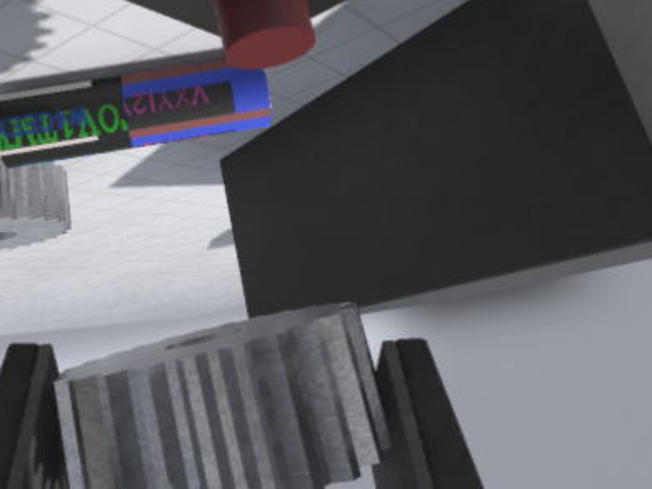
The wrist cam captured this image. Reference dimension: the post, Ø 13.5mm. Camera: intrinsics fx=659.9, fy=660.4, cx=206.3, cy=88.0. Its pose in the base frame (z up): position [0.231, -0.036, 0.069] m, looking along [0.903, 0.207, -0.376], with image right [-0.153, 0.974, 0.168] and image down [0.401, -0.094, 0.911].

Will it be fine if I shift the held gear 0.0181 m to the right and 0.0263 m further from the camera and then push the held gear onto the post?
Not yet. That move goes the wrong way. Tilt the held gear's rear end 2.8 degrees to the left and 6.0 degrees nearer to the camera, pivoting on its leading end. Shift the held gear 0.0181 m to the right and 0.0263 m nearer to the camera. Then push it straight on.

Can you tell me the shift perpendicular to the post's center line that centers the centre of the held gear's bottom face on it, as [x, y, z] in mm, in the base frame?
[-29.8, 11.5, 0.0]

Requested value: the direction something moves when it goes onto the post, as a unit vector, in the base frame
[0.00, 0.00, -1.00]

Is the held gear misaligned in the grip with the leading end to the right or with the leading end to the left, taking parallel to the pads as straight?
Left

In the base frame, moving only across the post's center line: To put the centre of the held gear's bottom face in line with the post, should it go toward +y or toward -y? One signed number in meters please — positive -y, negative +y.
-0.0115

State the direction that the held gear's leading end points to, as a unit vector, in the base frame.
[-0.09, -0.07, -0.99]

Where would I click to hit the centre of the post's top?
[270, 49]

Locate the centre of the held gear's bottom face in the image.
[204, 338]

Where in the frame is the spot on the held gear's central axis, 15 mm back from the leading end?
[225, 438]

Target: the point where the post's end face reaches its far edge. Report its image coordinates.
[269, 67]

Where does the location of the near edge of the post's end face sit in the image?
[270, 28]

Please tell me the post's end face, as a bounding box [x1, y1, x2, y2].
[224, 26, 315, 69]

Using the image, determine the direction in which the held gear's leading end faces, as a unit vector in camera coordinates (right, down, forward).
[-0.22, -0.93, 0.28]

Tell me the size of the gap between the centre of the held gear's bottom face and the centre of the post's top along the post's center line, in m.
0.0364 m

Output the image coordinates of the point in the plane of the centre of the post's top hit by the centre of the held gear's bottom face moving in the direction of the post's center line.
[171, 128]
